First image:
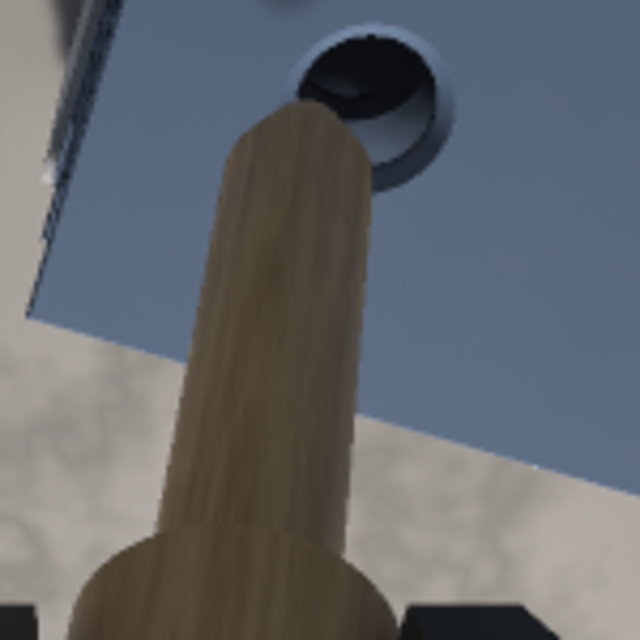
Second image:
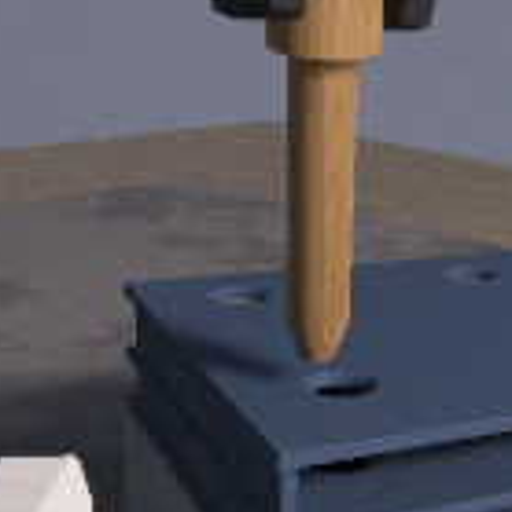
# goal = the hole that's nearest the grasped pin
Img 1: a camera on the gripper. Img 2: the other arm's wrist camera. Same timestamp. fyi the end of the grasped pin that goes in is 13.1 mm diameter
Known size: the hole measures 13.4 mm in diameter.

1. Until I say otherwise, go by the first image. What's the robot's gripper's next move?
Tilt the grasped pin's rear end 6° right and 6° to the near side, pivoting on its tip. Move the grasped pin 6 mm right and 2 mm to the far side. Then push it straight in.
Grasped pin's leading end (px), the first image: (303, 137)
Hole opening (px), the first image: (366, 111)
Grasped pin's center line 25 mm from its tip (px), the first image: (282, 291)
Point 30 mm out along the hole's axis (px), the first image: (385, 253)
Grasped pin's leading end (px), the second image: (316, 354)
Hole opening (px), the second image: (340, 383)
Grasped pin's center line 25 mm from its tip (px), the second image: (319, 248)
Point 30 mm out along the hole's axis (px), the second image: (343, 252)
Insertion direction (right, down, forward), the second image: [-0.08, 0.95, 0.30]
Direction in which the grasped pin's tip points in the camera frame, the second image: [-0.11, 0.90, 0.43]
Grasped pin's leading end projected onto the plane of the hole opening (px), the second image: (316, 388)
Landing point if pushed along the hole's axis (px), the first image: (301, 103)
